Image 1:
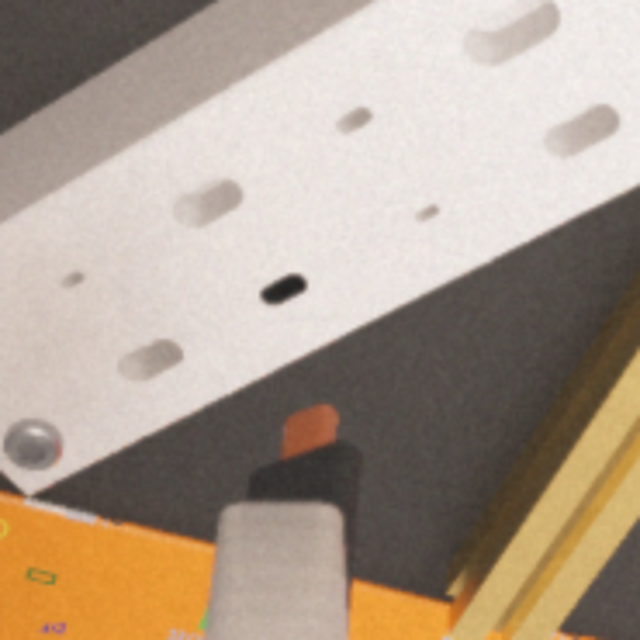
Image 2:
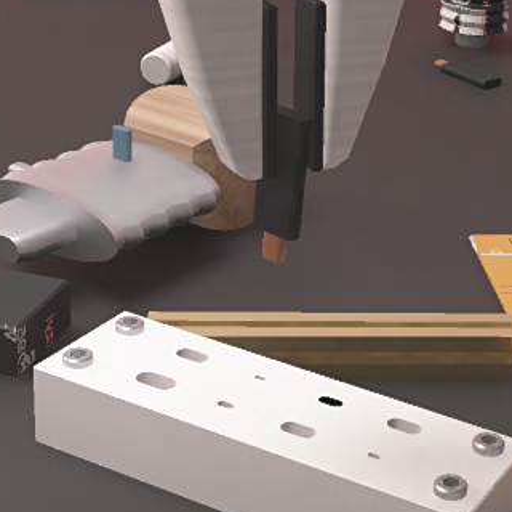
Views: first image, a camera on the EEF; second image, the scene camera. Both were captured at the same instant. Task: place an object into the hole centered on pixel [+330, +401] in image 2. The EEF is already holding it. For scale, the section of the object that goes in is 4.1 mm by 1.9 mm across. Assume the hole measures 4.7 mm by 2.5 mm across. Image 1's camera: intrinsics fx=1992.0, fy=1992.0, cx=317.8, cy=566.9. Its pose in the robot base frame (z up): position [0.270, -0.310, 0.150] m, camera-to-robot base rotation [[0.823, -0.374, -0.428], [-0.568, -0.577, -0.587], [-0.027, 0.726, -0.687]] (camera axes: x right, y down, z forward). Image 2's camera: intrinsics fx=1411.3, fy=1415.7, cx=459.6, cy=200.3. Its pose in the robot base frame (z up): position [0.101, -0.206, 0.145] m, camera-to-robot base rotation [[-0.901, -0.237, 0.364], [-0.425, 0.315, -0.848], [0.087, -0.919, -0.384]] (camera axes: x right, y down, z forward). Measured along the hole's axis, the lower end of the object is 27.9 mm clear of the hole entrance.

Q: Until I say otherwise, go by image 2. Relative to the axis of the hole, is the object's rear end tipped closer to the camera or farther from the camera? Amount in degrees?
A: closer, 1.6 deg
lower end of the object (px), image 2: [273, 258]
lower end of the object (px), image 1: [311, 418]
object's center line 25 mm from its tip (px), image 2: [286, 118]
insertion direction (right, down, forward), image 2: [-0.09, 0.92, 0.38]
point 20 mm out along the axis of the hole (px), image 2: [336, 299]
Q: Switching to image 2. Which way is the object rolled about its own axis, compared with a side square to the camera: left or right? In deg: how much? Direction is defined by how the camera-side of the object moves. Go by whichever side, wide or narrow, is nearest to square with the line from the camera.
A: Unclear from this view: probably between 47.0 deg left and 16.0 deg left. A closer look or another angle would help.
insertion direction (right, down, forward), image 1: [0.03, -0.73, 0.69]
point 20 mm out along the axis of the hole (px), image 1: [273, 449]
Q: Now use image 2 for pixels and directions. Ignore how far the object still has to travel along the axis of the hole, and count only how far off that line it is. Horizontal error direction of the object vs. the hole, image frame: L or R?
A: L
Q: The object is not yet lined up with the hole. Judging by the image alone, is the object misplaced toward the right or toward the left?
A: Toward the left
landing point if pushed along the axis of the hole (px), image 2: [267, 404]
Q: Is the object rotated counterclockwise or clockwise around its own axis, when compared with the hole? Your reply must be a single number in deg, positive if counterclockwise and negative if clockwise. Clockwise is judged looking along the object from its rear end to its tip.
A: -3.9
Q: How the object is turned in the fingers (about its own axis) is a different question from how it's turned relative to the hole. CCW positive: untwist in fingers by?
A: -30.6°
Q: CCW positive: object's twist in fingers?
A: +30.6°
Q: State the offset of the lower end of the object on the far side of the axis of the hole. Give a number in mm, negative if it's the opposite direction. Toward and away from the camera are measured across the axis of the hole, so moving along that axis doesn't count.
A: -2
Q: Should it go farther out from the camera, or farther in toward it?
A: Farther out from the camera, 2 mm.
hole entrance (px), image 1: [283, 289]
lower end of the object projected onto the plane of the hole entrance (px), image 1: [321, 188]
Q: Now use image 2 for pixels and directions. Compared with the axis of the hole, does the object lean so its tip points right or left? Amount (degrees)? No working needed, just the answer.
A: left, 2.9 deg
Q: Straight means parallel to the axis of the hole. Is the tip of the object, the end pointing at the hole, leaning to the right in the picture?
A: No
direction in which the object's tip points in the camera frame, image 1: [0.07, -0.75, 0.66]
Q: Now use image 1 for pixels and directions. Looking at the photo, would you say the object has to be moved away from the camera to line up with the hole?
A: Yes
